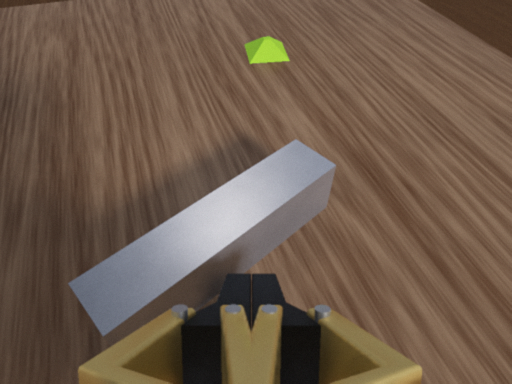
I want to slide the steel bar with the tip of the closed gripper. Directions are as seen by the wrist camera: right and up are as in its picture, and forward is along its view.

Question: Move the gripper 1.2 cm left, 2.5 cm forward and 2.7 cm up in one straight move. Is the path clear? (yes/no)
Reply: no

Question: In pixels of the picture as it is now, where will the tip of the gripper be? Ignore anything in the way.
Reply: [224, 222]

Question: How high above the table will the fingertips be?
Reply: 2.3 cm

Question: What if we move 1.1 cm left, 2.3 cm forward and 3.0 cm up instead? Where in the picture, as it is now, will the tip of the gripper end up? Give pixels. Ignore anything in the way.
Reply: [227, 215]

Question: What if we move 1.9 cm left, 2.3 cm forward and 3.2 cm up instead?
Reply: [208, 211]
